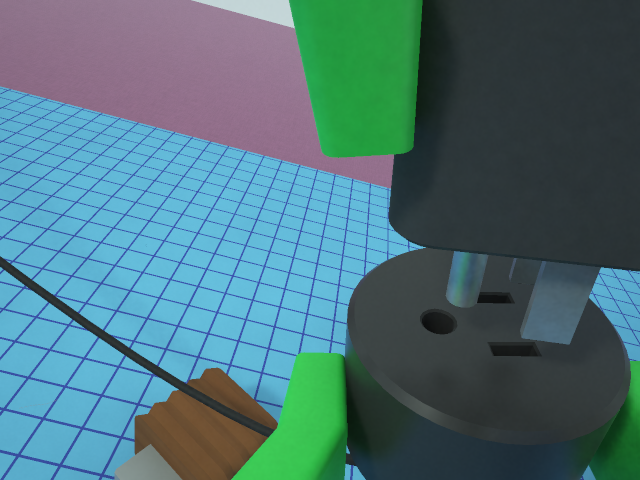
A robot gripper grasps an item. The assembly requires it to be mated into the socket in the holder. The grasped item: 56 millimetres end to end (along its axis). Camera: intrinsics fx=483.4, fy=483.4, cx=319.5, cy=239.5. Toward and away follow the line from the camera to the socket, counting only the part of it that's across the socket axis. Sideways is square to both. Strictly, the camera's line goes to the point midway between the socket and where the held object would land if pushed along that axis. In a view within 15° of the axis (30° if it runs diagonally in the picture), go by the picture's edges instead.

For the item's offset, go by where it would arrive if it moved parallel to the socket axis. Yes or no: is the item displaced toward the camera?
Yes
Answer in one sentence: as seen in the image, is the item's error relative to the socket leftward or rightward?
Its error is rightward.
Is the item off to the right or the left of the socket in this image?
The right
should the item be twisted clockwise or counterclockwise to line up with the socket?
counterclockwise
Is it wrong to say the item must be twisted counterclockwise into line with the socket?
No
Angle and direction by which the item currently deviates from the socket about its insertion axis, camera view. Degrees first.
11.5° clockwise
